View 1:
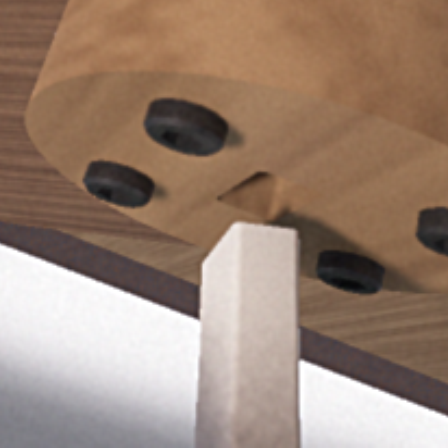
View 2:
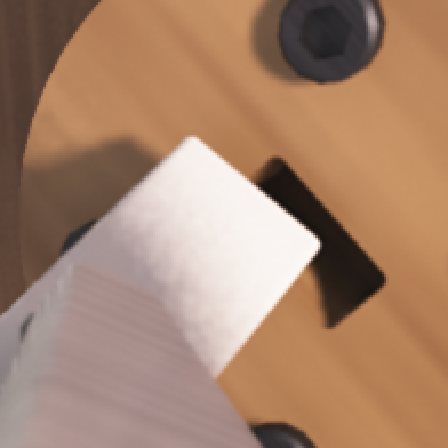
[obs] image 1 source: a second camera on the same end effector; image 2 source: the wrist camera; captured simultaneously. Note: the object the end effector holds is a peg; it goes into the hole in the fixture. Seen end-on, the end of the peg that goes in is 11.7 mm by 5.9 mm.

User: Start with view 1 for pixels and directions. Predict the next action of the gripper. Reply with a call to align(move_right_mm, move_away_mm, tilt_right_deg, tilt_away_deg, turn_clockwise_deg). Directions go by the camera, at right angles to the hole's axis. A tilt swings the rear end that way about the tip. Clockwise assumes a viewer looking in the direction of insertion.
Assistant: align(0.5, -4.5, -13, 4, 5)
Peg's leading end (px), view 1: [248, 248]
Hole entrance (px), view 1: [267, 197]
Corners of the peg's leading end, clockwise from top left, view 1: [235, 222], [300, 230], [261, 272], [201, 265]
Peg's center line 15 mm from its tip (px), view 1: [245, 438]
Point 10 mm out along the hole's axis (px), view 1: [239, 315]
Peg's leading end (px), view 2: [232, 216]
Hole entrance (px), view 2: [302, 243]
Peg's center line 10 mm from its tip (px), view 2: [168, 287]
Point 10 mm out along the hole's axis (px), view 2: [247, 283]
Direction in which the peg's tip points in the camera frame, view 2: [0.53, -0.57, 0.63]
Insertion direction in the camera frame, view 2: [0.54, -0.38, 0.75]
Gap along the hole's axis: 3.5 mm
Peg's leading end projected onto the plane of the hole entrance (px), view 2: [252, 204]
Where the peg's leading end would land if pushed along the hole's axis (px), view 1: [257, 210]
